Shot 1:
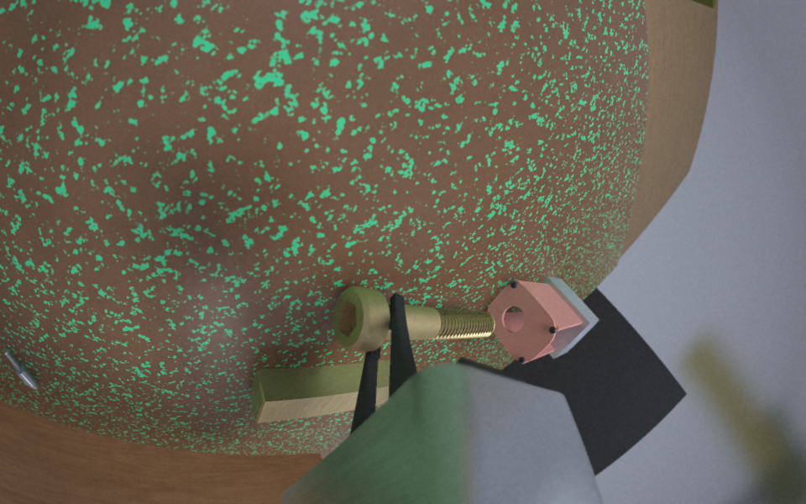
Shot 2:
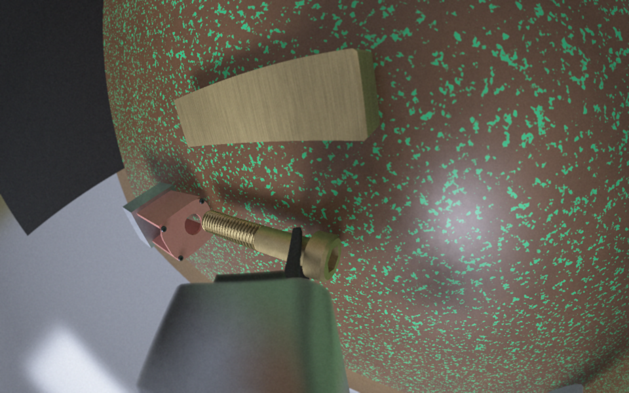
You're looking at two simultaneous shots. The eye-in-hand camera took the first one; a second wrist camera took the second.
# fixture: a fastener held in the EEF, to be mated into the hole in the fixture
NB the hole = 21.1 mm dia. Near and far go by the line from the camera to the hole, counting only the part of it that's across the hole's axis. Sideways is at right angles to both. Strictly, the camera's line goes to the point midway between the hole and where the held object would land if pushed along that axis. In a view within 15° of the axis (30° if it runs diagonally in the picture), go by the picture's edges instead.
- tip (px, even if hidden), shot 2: (209, 220)
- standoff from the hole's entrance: 0.029 m
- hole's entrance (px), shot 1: (513, 319)
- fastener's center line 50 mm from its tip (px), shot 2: (251, 235)

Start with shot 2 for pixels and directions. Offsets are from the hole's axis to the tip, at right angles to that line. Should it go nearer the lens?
No

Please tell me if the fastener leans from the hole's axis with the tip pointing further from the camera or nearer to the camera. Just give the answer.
nearer

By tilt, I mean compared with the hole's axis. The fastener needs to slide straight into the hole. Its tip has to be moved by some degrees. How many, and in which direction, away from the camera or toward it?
4 degrees, away from the camera.
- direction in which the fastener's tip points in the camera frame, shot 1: [0.75, 0.19, 0.64]
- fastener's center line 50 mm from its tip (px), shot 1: (440, 323)
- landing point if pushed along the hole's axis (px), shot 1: (503, 322)

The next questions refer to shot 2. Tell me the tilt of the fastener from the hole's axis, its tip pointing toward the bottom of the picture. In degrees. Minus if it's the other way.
-1
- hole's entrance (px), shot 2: (193, 224)

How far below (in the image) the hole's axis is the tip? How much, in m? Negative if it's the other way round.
-0.008
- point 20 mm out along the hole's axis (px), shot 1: (500, 320)
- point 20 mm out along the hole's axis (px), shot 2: (204, 228)
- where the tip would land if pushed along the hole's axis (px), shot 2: (193, 215)
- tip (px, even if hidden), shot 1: (484, 324)

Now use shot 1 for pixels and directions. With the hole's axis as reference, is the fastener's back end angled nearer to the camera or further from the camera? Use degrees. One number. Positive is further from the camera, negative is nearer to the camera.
-2

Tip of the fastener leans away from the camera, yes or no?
Yes
